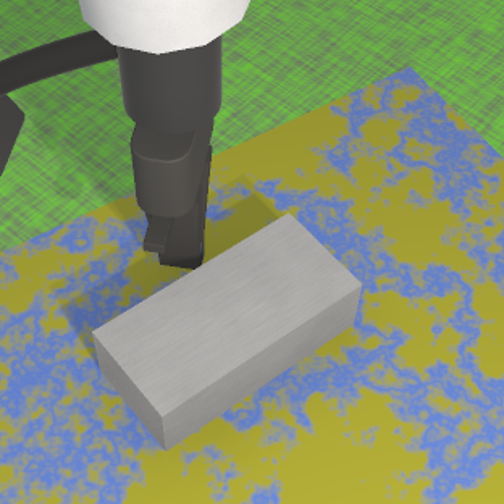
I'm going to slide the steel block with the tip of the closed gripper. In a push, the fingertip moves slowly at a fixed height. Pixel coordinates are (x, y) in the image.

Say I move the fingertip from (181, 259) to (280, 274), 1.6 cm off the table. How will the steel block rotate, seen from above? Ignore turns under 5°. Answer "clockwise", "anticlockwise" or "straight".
clockwise
